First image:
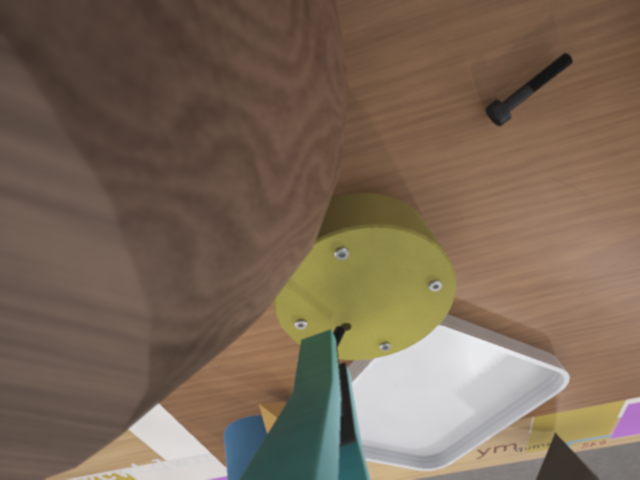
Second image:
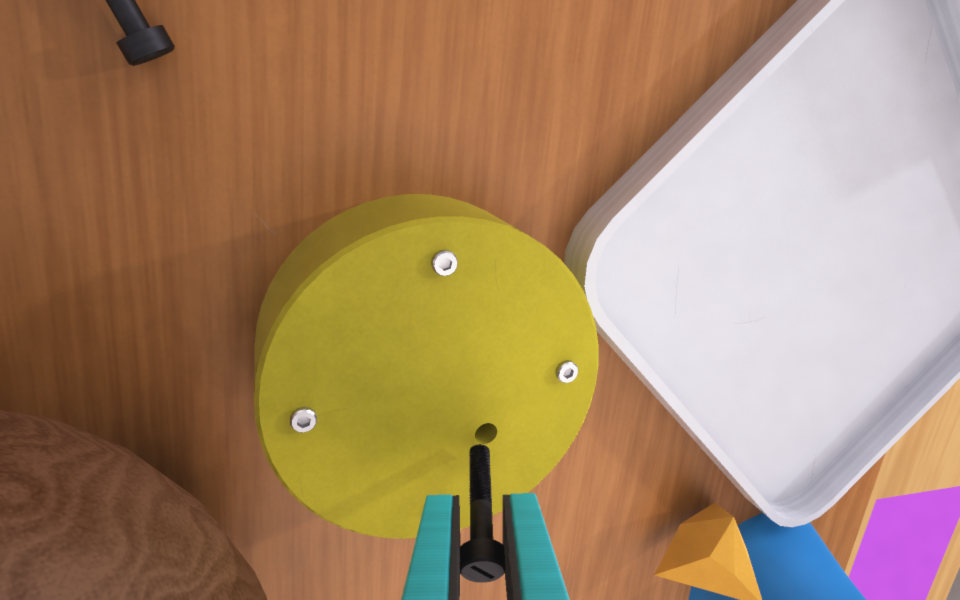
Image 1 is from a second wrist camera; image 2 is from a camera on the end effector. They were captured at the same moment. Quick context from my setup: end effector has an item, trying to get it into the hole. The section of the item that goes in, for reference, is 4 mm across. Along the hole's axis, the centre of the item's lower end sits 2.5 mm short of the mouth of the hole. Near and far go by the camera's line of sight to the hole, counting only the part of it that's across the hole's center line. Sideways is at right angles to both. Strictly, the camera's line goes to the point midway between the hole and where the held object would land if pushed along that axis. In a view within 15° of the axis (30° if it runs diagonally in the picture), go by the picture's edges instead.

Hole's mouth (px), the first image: (345, 327)
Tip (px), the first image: (340, 329)
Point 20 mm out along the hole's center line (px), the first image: (352, 374)
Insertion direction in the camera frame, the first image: [-0.06, -0.55, 0.83]
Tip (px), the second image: (479, 450)
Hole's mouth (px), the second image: (486, 433)
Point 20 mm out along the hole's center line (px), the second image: (526, 496)
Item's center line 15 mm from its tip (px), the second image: (481, 521)
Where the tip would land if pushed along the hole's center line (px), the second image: (475, 443)
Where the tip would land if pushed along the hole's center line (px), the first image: (339, 324)

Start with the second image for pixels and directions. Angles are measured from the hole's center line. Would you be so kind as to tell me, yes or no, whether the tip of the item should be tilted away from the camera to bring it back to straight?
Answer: Yes

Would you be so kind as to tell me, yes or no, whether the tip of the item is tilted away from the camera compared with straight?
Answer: No

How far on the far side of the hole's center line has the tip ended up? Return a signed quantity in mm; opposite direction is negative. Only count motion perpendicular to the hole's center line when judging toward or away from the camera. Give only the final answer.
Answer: 0.5

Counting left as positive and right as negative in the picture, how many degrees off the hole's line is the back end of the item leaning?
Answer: 23.7°
